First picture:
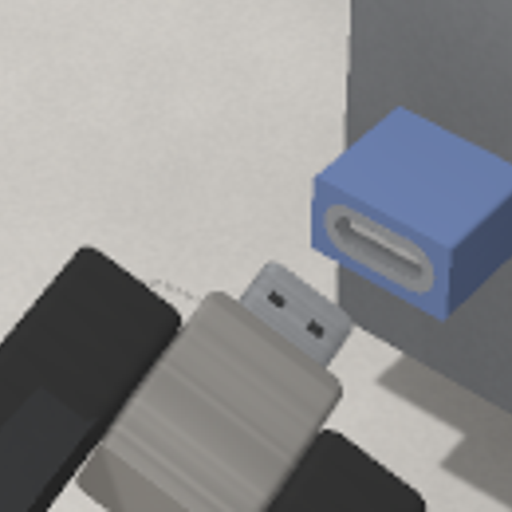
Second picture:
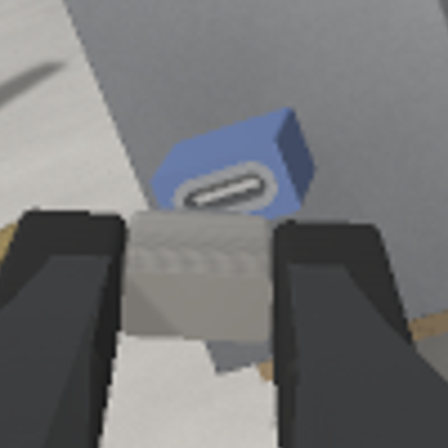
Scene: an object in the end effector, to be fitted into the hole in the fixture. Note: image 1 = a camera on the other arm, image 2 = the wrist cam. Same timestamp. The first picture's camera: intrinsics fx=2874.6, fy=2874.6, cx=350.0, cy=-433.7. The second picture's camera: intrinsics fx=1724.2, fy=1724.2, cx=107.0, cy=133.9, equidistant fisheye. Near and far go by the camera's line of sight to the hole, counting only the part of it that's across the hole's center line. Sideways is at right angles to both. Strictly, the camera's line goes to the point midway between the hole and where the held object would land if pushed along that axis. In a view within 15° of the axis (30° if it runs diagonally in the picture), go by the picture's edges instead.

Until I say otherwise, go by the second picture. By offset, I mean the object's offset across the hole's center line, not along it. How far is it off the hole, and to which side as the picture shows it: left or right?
1 mm to the left
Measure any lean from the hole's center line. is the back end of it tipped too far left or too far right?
right
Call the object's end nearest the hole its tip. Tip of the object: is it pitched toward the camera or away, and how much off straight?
Away, 9°
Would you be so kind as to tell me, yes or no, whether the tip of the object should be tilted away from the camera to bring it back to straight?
No
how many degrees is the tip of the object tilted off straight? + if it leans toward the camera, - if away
-9°
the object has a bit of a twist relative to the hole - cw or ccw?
cw
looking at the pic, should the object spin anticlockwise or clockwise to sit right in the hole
anticlockwise
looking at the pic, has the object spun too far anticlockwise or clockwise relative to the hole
clockwise
